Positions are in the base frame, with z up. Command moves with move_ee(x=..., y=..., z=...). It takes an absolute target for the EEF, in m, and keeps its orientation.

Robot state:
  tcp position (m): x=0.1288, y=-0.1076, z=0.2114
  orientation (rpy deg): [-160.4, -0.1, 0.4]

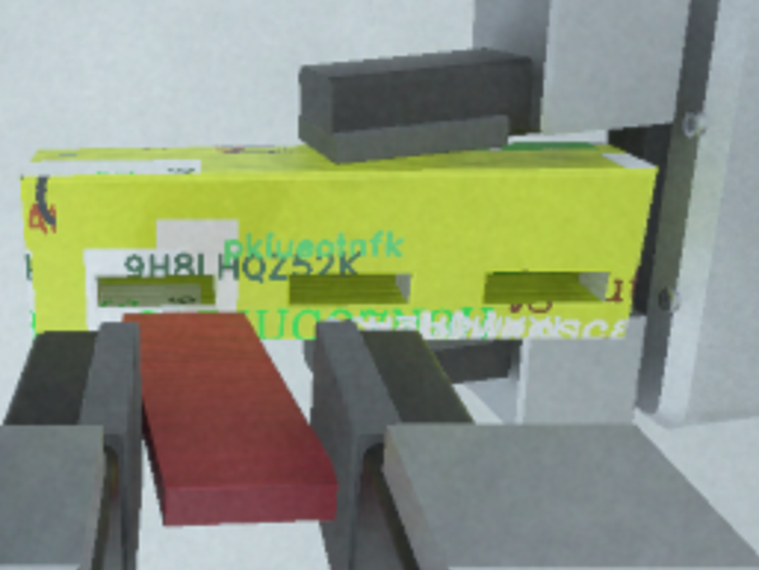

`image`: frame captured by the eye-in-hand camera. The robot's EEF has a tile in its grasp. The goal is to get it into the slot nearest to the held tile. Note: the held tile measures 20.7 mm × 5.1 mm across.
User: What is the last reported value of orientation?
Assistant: [-160.4, -0.1, 0.4]
